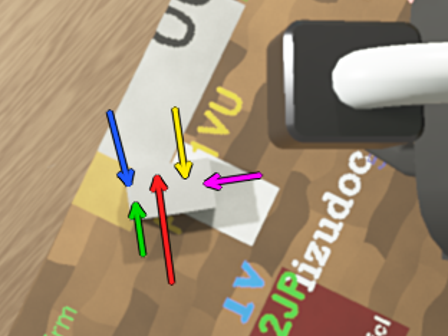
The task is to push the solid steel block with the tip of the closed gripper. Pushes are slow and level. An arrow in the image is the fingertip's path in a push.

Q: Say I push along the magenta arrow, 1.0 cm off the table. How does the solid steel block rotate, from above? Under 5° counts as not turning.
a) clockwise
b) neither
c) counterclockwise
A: b
